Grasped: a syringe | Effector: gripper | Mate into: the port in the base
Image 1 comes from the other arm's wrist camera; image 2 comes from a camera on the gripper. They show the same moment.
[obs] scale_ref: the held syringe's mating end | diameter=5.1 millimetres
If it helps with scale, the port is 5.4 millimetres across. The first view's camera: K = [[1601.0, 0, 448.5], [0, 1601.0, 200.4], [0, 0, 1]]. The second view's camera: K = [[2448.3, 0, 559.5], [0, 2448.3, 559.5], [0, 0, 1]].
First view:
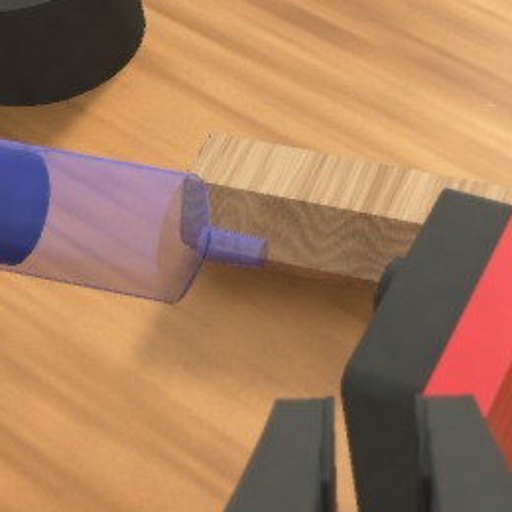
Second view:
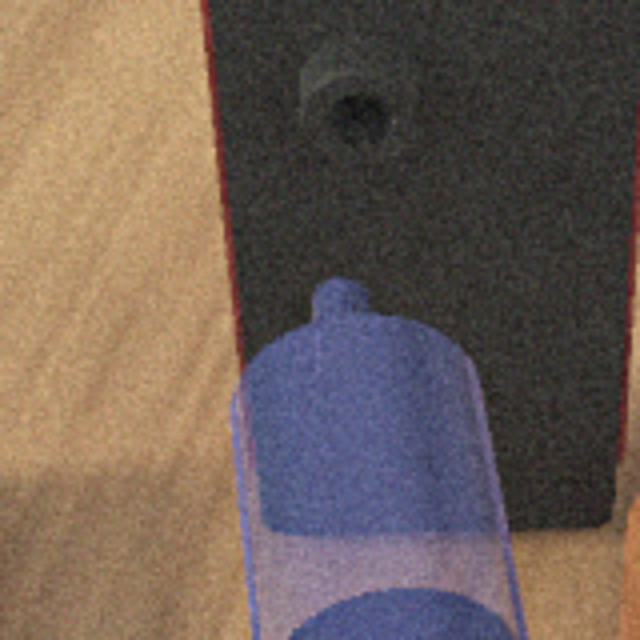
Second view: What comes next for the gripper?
Tilt the syringe's back end 6 deg to the left, pivoting on its tip. Shift the syringe 1.4 mm to the right and 1.5 mm toward the viewer. Then guide it straight in.
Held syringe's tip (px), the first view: (263, 254)
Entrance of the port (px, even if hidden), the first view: (386, 291)
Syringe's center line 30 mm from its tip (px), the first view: (65, 217)
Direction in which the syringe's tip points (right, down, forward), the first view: [0.96, 0.17, -0.20]
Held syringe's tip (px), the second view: (340, 297)
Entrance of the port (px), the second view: (359, 120)
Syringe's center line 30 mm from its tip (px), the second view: (383, 592)
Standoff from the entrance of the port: 19.4 mm
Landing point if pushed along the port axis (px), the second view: (342, 135)
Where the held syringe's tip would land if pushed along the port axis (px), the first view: (391, 290)
